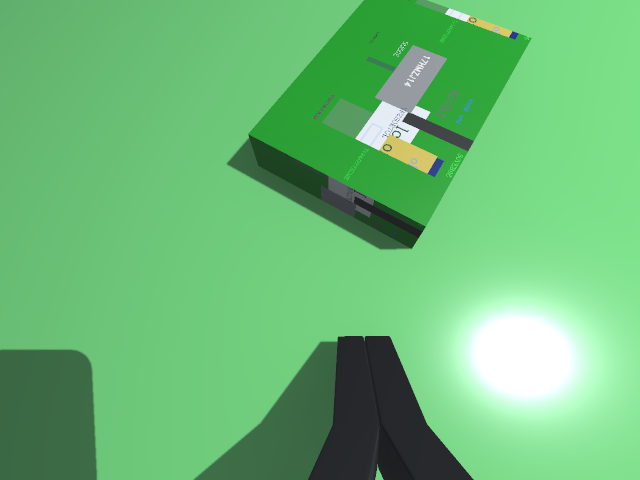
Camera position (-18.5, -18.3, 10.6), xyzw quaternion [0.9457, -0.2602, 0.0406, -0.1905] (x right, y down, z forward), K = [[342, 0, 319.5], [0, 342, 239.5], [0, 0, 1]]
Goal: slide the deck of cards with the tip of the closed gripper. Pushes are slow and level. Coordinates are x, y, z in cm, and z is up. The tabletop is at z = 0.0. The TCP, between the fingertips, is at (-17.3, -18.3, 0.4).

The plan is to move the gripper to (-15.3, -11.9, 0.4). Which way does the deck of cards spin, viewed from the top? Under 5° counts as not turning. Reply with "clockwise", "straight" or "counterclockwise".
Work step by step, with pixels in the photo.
The push goes from (363, 355) to (313, 161).
In the photo, it goes mostly up.
The center of mass is at (393, 102). Projected to the push's height, it's at (391, 111).
The push's line passes left of the center of mass.
Pushing up, left of the center of mass, turns it clockwise.
Answer: clockwise
